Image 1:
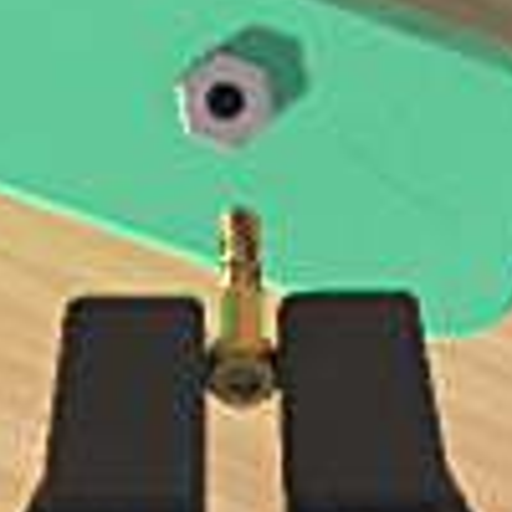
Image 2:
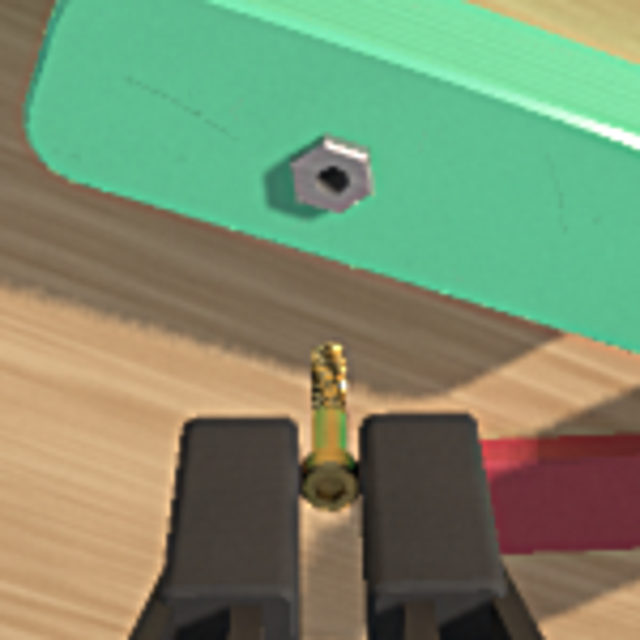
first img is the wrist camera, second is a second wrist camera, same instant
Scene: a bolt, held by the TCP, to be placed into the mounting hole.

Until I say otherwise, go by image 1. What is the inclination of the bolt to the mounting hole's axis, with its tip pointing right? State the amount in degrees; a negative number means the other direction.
+1
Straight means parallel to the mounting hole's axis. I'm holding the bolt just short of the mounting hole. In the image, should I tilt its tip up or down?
Down
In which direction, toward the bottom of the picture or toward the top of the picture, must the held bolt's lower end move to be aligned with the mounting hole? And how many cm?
up, 0.27 cm
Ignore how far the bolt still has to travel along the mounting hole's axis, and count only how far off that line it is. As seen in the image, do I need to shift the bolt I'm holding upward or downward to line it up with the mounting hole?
upward
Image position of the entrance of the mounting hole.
(225, 101)
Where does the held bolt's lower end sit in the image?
(239, 223)
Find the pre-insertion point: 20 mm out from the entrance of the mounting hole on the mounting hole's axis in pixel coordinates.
(231, 154)
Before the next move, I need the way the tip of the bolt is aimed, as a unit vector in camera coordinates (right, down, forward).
[0.01, -0.46, 0.89]
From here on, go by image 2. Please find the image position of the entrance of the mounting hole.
(332, 181)
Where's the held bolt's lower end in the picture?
(327, 357)
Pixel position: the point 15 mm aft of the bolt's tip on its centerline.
(329, 449)
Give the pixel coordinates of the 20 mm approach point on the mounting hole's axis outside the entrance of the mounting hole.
(331, 306)
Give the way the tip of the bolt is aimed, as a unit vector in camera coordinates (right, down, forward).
[0.01, -0.46, 0.89]
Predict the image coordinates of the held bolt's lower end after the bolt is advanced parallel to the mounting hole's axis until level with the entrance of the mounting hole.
(329, 159)
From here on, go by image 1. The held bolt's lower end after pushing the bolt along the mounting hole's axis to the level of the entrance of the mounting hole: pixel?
(229, 131)
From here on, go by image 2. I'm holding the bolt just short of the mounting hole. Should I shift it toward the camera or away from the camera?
I should shift it away from the camera.
